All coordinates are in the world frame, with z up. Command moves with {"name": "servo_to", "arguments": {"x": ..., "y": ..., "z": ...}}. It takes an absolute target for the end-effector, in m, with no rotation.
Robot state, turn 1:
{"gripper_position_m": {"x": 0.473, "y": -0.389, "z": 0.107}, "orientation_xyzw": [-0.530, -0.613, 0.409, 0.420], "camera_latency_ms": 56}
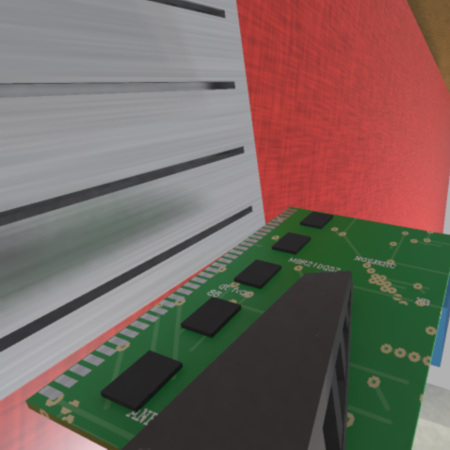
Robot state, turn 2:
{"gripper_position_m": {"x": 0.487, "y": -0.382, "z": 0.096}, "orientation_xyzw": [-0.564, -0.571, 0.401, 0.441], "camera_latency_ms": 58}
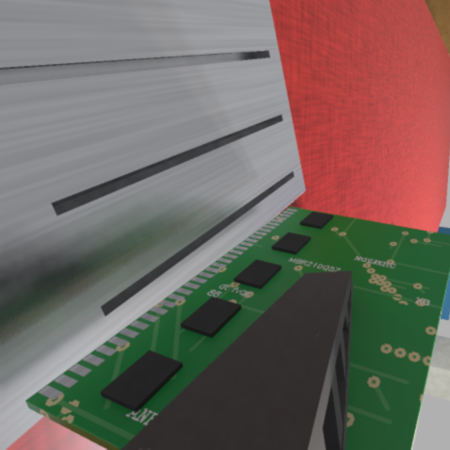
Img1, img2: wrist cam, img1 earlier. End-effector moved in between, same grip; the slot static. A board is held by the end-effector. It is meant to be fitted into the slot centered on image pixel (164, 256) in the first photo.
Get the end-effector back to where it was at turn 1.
{"name": "servo_to", "arguments": {"x": 0.473, "y": -0.389, "z": 0.107}}
